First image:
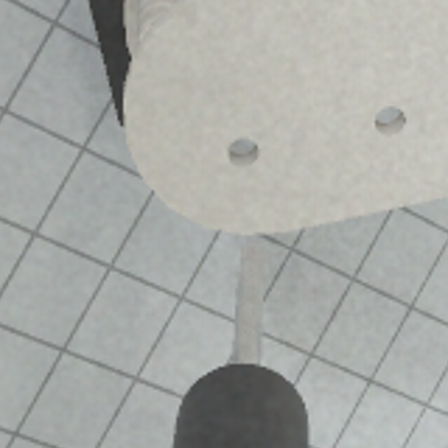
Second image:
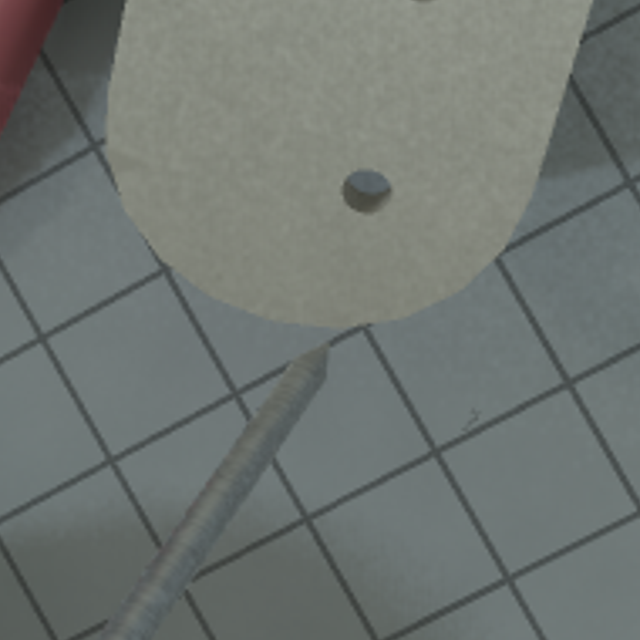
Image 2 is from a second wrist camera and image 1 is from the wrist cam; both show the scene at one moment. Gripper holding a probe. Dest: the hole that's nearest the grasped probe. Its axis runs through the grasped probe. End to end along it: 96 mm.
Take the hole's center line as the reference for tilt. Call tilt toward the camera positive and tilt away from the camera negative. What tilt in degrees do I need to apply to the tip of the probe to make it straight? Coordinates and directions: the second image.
-2°

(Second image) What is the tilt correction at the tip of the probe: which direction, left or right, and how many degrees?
Left, 12°
